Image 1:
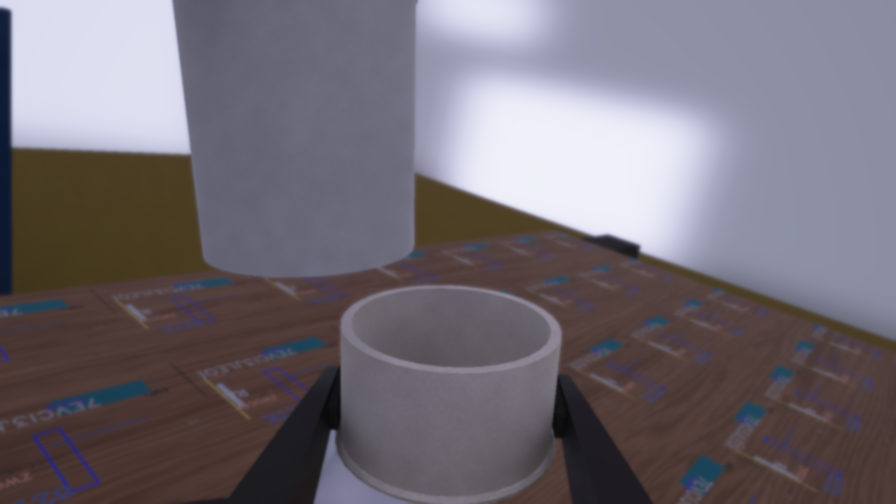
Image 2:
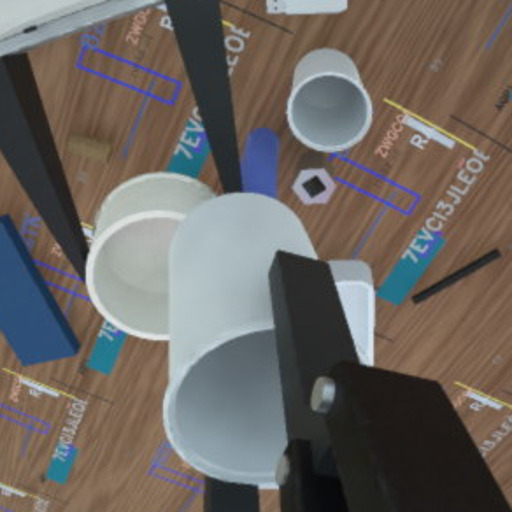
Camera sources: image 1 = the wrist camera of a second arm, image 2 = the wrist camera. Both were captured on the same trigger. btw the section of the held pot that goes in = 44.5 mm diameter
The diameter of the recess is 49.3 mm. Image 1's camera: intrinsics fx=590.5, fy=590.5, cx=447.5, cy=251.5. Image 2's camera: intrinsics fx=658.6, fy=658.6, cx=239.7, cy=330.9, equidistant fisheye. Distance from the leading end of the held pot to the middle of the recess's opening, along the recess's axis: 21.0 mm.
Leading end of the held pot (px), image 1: (312, 247)
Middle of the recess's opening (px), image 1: (451, 321)
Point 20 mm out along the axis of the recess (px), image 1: (455, 244)
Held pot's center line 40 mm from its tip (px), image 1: (302, 55)
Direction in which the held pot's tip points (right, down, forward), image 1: [-0.01, 0.97, 0.26]
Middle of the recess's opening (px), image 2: (160, 279)
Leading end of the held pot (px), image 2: (239, 256)
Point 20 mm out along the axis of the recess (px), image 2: (158, 310)
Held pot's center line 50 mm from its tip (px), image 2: (260, 353)
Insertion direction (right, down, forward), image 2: [-0.06, -0.58, 0.81]
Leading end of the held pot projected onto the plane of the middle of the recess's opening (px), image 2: (235, 226)
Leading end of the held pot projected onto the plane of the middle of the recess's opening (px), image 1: (313, 335)
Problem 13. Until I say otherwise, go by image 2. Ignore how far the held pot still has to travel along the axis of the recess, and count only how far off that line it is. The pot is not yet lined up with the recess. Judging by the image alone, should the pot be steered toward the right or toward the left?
Toward the left
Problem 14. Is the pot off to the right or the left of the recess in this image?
The right
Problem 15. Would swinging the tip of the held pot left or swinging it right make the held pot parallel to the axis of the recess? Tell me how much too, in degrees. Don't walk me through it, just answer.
Right, 2°
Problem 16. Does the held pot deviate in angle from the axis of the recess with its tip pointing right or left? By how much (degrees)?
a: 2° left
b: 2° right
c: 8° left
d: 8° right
a
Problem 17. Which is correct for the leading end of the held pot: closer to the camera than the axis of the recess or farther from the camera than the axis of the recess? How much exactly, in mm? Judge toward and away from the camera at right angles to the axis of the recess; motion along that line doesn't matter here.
Closer, 20.4 mm
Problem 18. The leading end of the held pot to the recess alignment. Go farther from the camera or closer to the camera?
Farther
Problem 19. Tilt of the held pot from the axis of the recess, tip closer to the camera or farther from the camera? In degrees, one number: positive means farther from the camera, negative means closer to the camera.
0
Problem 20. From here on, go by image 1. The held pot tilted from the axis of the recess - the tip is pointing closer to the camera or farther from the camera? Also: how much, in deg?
Closer, 1°
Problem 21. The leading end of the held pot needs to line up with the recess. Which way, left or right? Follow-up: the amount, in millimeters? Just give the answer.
Right, 32.6 mm
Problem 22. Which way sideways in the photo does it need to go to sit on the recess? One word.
right
